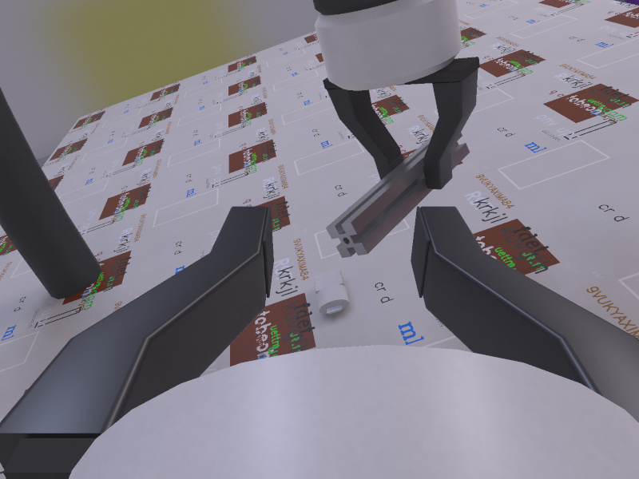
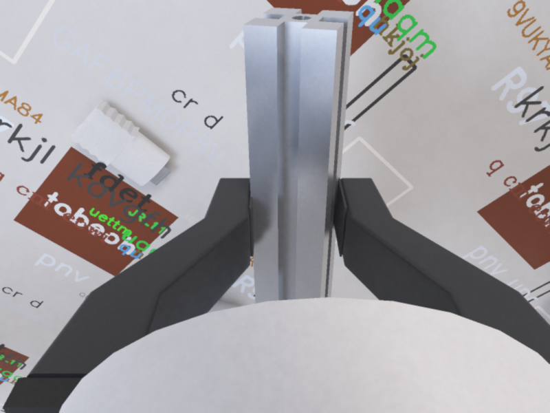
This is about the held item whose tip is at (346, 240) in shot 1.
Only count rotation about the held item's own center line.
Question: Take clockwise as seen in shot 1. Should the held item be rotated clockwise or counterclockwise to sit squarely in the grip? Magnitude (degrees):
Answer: clockwise, 17.6°

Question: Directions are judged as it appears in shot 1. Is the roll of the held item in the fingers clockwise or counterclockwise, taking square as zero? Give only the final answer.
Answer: counterclockwise

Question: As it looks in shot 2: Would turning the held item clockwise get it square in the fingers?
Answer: no
